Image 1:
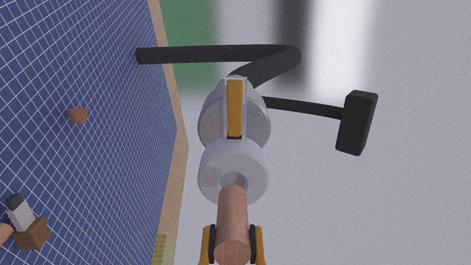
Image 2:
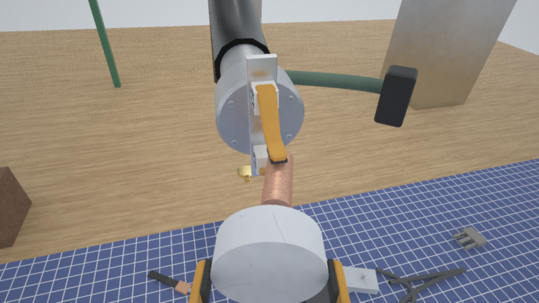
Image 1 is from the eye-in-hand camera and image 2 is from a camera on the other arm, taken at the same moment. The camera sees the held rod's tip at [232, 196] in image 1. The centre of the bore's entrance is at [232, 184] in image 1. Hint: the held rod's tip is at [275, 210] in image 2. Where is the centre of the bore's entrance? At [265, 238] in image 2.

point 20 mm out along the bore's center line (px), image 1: [232, 205]
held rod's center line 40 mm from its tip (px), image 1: [232, 248]
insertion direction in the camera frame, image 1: [0.00, -0.44, 0.90]
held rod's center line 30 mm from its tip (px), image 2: [279, 172]
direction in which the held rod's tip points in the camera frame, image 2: [-0.09, 0.60, -0.80]
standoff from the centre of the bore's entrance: 18.0 mm
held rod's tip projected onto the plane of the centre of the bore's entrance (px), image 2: [276, 238]
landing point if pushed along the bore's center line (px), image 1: [232, 178]
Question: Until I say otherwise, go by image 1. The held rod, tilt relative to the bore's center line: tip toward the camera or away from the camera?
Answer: away
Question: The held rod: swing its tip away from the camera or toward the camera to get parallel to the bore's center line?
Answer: toward
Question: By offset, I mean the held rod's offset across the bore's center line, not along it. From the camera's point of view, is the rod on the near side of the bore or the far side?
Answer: The near side.
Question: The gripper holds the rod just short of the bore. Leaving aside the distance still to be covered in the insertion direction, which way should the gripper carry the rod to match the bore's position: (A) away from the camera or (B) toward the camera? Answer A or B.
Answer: A
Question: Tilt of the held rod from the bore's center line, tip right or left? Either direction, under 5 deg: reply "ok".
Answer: ok
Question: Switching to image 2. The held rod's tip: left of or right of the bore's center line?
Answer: right
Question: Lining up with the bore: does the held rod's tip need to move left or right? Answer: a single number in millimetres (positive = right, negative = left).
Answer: -5.0
